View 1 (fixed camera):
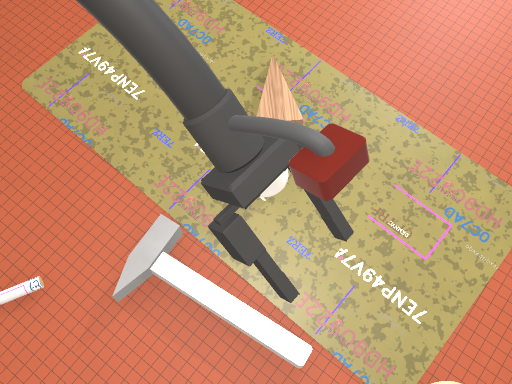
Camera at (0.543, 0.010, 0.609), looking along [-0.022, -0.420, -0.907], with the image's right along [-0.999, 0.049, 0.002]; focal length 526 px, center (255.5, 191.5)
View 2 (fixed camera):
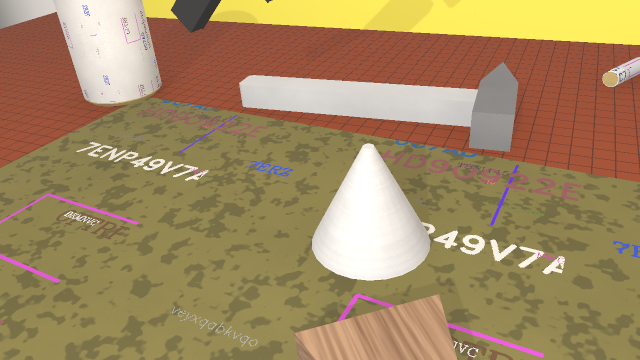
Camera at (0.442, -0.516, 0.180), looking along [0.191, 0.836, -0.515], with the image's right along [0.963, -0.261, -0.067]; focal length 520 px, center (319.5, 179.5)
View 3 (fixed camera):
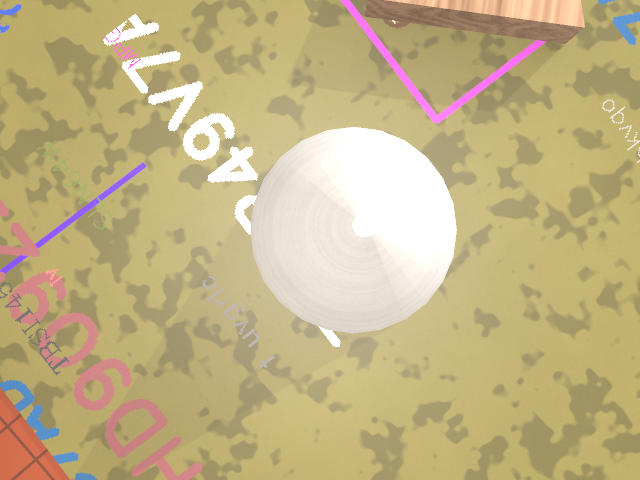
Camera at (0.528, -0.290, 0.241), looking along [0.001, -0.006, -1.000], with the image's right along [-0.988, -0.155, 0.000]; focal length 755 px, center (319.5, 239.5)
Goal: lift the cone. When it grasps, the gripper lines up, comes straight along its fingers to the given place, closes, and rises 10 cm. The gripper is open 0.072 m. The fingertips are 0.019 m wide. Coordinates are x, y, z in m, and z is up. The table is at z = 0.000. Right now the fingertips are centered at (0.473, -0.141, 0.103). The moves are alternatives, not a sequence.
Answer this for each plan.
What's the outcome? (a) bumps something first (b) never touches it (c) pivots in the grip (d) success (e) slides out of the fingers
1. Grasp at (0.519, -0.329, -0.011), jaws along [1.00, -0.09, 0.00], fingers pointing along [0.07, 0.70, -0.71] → a
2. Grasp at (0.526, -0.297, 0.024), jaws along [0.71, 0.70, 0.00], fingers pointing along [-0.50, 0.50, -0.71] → e
